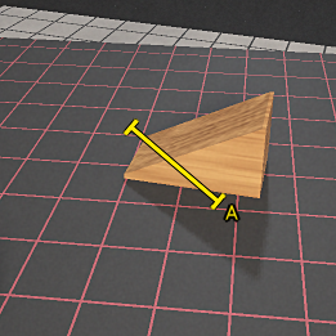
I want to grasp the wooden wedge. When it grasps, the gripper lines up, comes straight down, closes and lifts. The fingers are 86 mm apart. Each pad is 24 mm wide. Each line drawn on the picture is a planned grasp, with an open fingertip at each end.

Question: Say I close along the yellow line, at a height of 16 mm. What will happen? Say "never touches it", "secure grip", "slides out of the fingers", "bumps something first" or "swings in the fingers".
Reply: slides out of the fingers
